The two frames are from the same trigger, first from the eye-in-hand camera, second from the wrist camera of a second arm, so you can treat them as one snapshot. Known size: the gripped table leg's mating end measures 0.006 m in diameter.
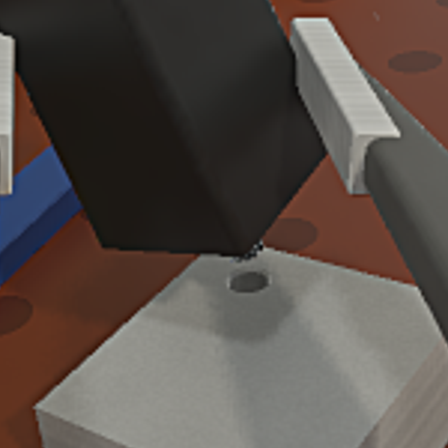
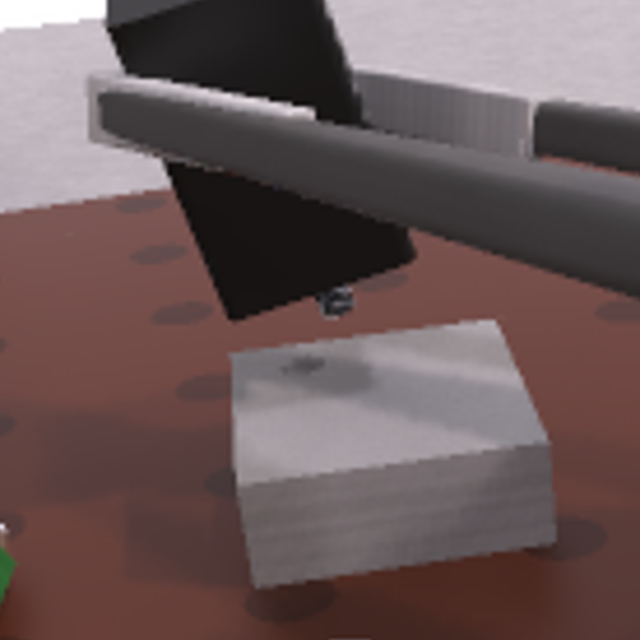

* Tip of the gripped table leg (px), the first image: [247, 252]
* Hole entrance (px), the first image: [248, 279]
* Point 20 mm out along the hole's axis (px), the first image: [231, 177]
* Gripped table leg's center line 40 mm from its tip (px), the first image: [144, 41]
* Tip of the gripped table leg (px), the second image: [338, 309]
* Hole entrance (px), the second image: [302, 364]
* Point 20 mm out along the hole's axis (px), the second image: [285, 254]
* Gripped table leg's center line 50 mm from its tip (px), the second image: [225, 23]
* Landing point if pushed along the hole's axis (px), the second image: [348, 378]
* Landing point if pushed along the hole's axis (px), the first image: [258, 317]
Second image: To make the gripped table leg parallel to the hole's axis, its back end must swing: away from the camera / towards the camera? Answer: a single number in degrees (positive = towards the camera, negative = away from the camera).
-8.5
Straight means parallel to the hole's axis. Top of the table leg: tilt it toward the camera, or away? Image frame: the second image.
Away
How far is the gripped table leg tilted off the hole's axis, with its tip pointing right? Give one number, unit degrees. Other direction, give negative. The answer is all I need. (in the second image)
12.2
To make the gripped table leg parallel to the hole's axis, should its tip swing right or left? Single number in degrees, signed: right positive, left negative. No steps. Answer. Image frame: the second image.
-12.2
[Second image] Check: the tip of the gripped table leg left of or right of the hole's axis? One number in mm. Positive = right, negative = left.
7.3
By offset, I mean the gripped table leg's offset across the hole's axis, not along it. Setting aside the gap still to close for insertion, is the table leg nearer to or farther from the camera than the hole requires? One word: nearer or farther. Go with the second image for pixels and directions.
nearer
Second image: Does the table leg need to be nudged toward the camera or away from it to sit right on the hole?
Away from it
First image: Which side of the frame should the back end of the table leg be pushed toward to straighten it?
Right
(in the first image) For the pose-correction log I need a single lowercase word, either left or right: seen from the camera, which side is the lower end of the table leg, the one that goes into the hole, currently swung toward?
right
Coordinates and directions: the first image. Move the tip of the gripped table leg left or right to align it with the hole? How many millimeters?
Left, 0.5 mm
